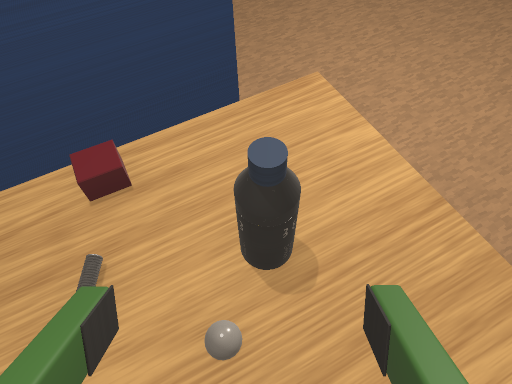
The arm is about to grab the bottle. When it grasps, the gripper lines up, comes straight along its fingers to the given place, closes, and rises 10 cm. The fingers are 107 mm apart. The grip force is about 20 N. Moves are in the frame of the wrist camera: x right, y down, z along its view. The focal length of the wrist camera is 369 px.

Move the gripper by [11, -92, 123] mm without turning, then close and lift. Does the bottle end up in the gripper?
Yes

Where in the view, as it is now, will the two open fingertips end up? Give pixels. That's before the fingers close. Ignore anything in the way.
[191, 136] and [331, 135]

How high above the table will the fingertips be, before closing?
131 mm
